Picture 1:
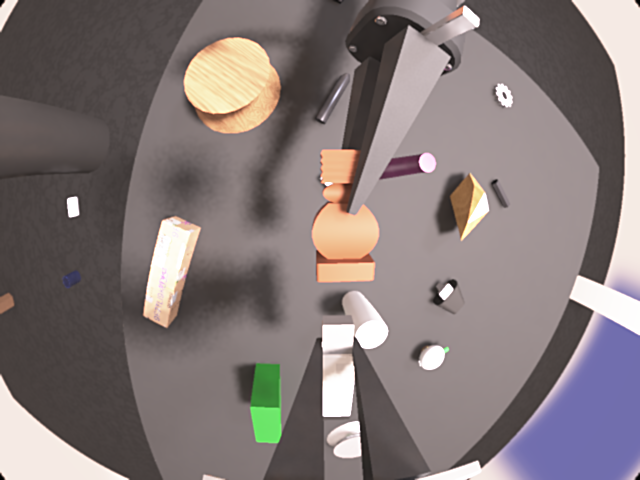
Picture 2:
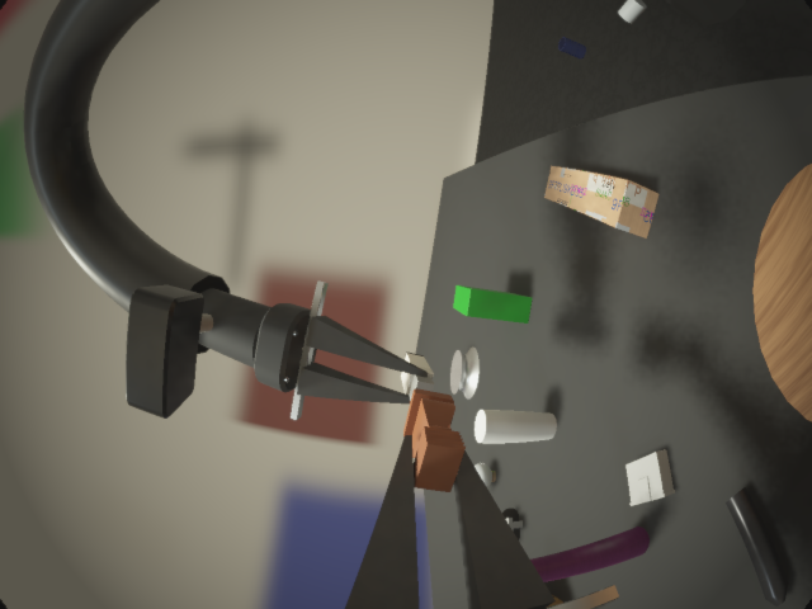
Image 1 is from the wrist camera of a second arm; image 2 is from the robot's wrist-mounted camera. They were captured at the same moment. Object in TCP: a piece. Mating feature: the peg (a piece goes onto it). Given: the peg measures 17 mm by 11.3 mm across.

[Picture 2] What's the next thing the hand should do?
Swing the piece's tail end 3 deg right and 2 deg to the far side, pivoting on its leading end. Move the piece 1.5 mm right and 1.4 mm to the near side. Then push it straight on.
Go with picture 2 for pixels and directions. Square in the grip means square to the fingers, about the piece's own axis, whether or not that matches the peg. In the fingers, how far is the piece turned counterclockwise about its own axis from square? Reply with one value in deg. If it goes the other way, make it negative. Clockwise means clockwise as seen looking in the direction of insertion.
-14
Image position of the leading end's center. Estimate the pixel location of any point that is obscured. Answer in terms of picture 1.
(343, 272)
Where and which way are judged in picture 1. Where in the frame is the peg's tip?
(337, 320)
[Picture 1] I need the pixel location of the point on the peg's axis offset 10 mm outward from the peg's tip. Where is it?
(338, 304)
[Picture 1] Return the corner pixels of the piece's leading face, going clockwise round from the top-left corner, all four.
(315, 265), (365, 264), (374, 280), (316, 282)
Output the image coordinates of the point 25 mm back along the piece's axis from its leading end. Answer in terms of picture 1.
(344, 225)
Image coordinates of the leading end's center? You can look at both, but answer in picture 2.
(427, 414)
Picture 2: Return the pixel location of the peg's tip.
(423, 394)
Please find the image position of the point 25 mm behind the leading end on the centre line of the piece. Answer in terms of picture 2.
(431, 432)
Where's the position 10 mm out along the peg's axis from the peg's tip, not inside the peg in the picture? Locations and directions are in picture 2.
(424, 399)
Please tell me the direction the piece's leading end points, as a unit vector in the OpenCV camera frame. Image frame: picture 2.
[-0.01, -0.03, 1.00]
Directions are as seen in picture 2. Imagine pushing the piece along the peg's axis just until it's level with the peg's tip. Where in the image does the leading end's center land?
(421, 397)
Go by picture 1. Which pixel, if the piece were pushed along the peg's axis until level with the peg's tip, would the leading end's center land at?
(341, 320)
